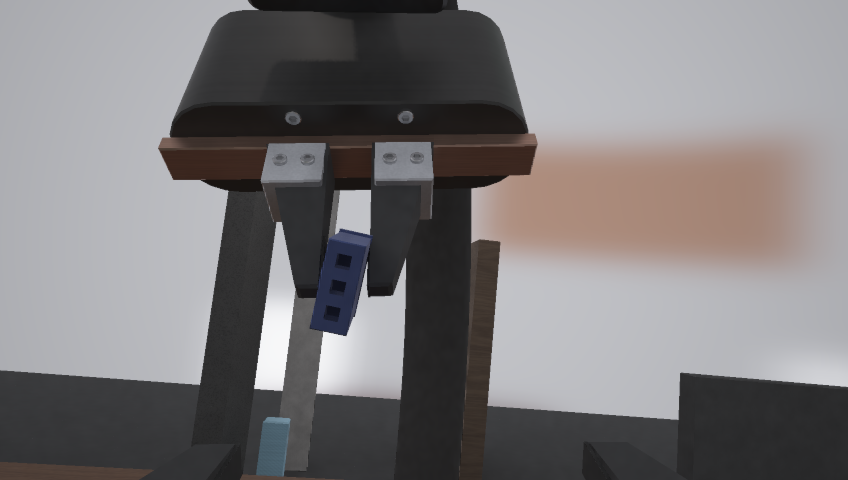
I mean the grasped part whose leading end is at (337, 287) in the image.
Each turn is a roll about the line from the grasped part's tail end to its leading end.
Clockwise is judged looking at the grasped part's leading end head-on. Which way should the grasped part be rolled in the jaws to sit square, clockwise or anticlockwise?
anticlockwise
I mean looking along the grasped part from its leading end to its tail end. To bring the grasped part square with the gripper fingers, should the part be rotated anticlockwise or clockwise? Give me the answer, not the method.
anticlockwise
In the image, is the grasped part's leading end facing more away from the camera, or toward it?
toward
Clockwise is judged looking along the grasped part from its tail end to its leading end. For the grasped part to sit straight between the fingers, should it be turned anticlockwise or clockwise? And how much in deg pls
clockwise, 14°
